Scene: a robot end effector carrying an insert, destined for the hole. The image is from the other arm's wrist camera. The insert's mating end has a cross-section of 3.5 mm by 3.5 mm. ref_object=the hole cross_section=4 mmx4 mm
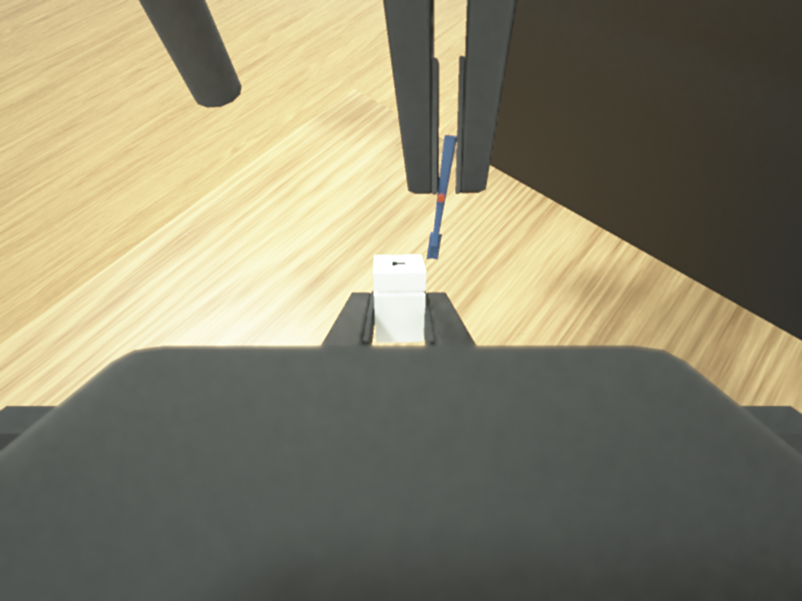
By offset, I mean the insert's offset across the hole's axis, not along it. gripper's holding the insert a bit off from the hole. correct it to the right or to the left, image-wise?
to the left
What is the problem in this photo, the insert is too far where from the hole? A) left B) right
B
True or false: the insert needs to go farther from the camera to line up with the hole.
False
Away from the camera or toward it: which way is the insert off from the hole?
away
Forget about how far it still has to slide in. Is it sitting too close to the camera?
No
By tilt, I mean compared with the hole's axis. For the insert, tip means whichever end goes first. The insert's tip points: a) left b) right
a
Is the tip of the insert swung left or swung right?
It's swung left.
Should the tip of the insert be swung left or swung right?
It should be swung right.
